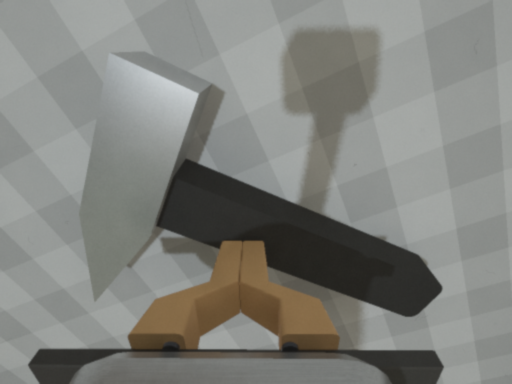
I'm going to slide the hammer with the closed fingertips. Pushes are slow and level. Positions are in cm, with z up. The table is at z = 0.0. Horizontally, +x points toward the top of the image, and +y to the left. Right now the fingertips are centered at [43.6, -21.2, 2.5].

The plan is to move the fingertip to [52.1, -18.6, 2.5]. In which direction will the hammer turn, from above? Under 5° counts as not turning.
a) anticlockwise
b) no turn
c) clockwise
a

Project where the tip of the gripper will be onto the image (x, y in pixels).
[162, 64]

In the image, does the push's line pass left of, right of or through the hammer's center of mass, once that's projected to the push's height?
Right of it
